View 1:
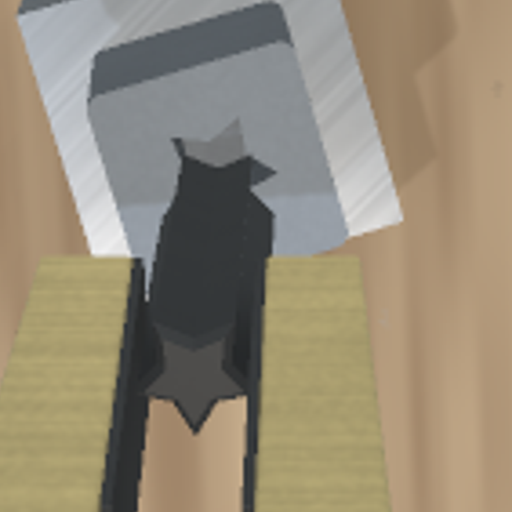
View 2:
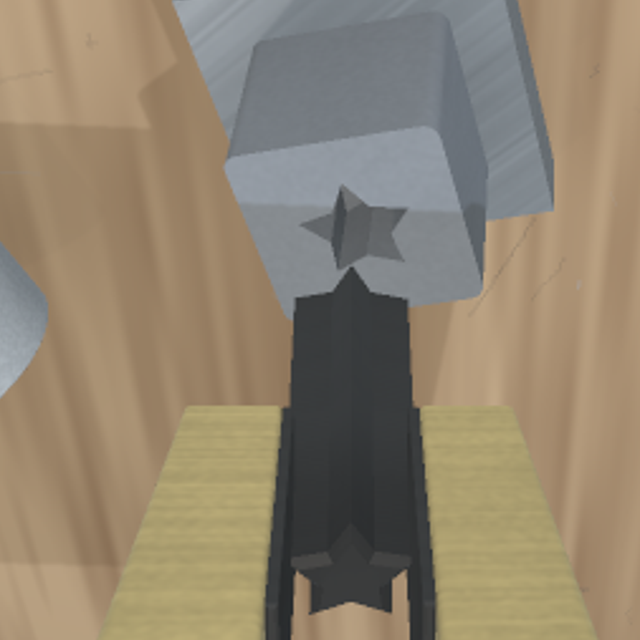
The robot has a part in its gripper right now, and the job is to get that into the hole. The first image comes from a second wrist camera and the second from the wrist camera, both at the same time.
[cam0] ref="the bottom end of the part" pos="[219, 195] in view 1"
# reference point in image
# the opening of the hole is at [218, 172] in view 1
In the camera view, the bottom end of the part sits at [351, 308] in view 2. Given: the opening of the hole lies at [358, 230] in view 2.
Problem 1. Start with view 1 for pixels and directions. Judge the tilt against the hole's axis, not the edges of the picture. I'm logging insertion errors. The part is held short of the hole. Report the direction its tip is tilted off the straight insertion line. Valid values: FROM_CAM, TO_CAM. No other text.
TO_CAM

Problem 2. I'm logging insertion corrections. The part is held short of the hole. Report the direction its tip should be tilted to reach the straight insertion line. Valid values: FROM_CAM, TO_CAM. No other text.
FROM_CAM

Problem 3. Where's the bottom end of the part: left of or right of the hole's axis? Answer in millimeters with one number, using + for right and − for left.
-0.2

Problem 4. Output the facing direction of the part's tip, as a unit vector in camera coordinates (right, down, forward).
[0.00, -0.26, 0.96]

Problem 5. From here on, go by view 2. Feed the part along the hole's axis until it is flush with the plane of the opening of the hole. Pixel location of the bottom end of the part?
[361, 237]

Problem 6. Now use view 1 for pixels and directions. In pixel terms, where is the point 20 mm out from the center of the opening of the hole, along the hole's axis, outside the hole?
[226, 244]

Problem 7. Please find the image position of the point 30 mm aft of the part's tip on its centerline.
[195, 369]

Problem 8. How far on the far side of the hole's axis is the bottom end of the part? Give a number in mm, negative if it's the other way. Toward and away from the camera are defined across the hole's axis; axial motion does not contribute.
-0.7

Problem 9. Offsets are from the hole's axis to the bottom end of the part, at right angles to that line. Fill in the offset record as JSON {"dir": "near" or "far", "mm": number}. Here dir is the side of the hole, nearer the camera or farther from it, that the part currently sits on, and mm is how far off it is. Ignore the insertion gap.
{"dir": "near", "mm": 0.7}

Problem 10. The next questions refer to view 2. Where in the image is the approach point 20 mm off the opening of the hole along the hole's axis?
[336, 394]

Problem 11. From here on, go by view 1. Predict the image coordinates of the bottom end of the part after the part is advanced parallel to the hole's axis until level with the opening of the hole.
[215, 164]

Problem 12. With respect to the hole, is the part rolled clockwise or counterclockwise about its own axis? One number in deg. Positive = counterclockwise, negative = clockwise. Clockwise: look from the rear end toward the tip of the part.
-16

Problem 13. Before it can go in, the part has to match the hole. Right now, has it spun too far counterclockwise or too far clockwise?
clockwise

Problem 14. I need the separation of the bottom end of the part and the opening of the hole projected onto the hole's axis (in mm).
9.3 mm

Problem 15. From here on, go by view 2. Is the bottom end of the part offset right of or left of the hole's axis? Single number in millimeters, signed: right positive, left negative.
0.3
